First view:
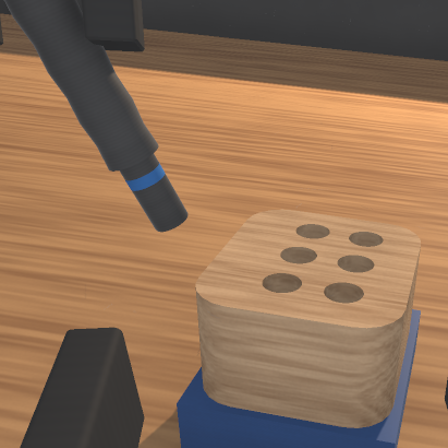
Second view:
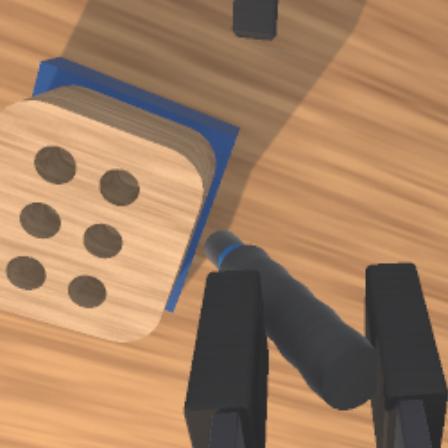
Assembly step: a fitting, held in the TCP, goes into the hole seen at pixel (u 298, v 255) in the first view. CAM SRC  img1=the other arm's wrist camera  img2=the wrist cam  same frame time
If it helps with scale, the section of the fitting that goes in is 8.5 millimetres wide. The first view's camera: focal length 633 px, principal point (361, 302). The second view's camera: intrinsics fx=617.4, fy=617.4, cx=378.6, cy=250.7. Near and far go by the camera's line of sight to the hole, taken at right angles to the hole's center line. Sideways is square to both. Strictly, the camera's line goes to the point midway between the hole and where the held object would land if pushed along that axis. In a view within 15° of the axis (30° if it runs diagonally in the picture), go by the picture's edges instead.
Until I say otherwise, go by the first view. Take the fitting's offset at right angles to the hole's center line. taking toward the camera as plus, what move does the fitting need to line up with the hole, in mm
-3 mm
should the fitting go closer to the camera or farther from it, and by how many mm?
farther from the camera, 3 mm
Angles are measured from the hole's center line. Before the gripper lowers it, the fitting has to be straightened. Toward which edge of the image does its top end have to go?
Right
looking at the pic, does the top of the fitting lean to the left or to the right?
left
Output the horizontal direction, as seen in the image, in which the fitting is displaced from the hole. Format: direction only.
left
